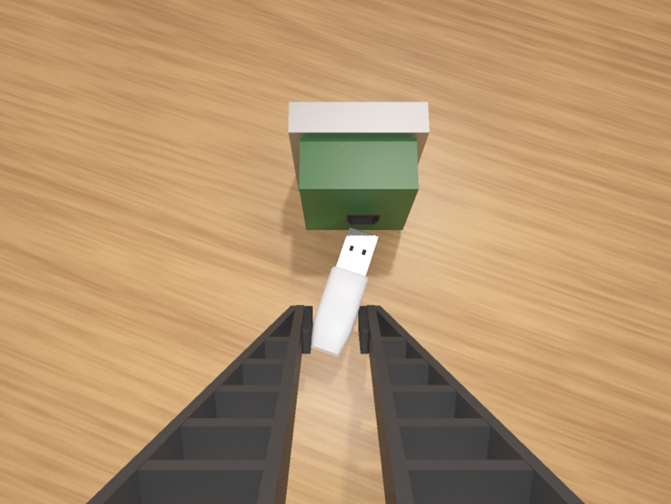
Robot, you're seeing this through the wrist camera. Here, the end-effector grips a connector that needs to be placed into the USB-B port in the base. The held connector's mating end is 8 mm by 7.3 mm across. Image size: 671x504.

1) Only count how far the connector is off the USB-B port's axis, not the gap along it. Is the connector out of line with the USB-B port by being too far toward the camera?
Yes

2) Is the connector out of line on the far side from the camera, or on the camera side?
On the camera side, 1 mm.

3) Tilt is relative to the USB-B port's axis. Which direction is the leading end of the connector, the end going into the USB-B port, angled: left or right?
right

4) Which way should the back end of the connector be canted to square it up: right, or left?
It should be canted right.

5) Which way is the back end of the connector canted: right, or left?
It's canted left.
